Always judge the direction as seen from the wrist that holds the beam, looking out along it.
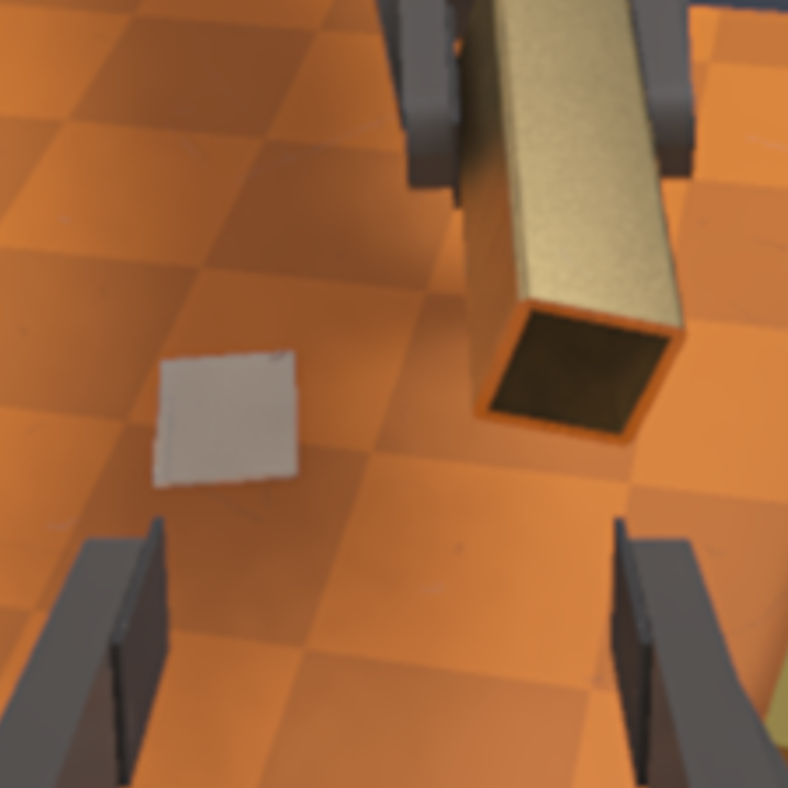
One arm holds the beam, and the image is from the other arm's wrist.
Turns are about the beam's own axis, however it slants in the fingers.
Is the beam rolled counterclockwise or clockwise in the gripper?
counterclockwise
